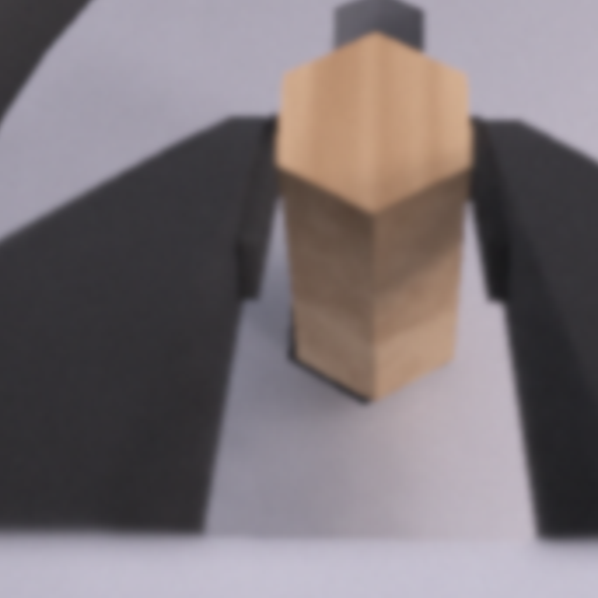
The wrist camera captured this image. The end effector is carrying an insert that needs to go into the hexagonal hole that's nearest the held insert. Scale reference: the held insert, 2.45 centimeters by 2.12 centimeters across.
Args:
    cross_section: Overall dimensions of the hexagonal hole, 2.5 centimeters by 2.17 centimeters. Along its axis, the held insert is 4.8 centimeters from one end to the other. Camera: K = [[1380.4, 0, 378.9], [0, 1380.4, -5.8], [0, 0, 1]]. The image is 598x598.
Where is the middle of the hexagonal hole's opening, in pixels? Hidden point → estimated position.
(367, 320)
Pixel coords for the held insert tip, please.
(376, 317)
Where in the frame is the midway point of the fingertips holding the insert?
(375, 140)
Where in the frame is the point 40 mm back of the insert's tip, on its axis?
(374, 159)
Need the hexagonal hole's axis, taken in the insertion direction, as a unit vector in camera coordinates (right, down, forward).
[-0.01, 0.64, 0.77]
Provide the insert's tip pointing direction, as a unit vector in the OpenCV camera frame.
[0.00, 0.64, 0.77]
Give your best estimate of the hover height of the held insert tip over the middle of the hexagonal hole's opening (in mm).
1.2 mm
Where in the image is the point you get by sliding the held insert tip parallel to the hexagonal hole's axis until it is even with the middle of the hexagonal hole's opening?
(376, 321)
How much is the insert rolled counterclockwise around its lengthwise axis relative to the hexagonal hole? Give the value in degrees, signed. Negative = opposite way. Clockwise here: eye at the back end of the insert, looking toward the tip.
+1
